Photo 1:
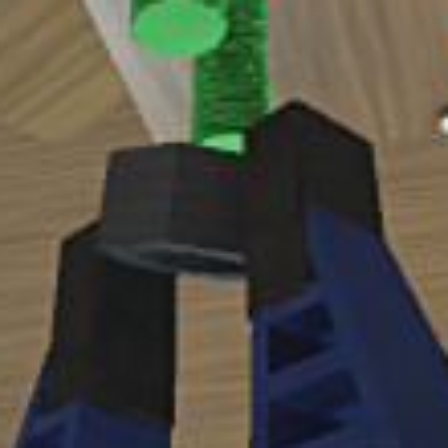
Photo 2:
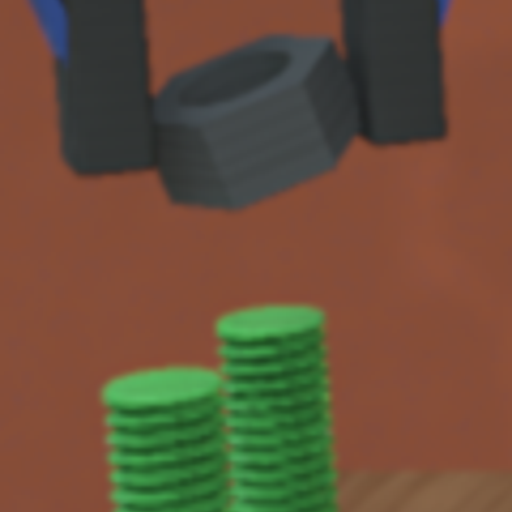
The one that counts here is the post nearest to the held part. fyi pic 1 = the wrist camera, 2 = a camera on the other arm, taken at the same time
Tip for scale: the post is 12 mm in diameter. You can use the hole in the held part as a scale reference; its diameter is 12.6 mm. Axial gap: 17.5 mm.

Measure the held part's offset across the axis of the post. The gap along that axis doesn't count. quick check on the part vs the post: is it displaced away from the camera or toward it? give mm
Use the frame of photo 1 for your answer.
away from the camera, 2.9 mm
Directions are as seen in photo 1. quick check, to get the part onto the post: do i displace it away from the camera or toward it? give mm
toward the camera, 2.9 mm
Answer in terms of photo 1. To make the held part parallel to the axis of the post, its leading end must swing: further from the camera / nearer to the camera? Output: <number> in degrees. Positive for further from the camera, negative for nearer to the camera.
20
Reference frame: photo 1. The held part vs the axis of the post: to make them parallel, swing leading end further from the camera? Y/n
Yes
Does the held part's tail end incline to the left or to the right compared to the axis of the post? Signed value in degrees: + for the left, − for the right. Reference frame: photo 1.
7
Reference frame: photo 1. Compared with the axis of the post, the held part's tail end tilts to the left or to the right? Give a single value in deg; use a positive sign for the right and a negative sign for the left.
-7
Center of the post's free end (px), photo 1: x=178, y=29
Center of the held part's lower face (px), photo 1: x=207, y=168
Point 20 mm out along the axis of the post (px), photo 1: x=174, y=173
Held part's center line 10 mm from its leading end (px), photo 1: x=196, y=261
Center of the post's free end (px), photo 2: x=270, y=318
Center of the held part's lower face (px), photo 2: x=270, y=163
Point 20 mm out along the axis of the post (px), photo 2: x=257, y=134
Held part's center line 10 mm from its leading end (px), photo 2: x=235, y=80
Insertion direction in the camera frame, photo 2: [0.05, 0.99, 0.13]
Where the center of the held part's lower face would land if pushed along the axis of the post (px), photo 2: x=281, y=326
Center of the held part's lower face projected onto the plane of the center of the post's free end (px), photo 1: x=207, y=45
